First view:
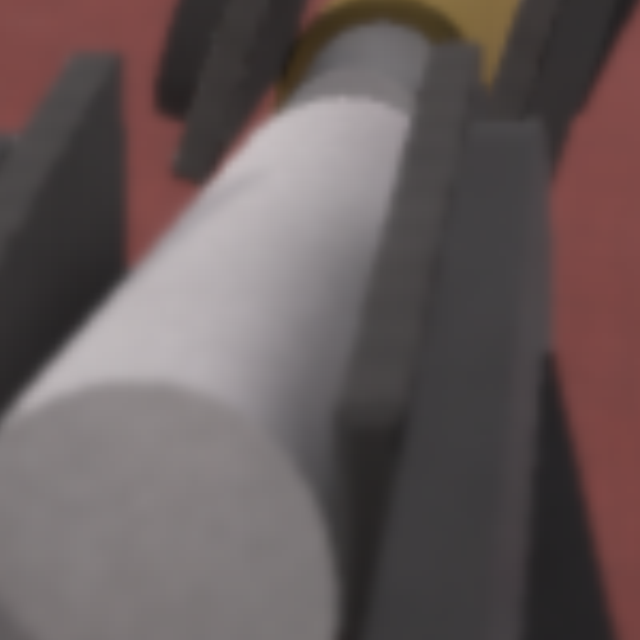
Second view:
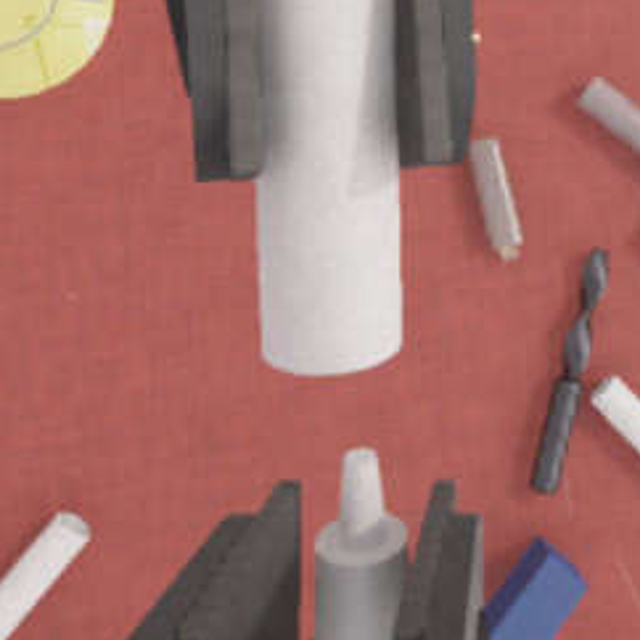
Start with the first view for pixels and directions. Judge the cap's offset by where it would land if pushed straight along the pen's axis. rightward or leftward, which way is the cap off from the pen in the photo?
rightward
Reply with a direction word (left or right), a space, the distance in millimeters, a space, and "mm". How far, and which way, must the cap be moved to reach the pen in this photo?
left 2.4 mm
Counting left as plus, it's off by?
-2.4 mm
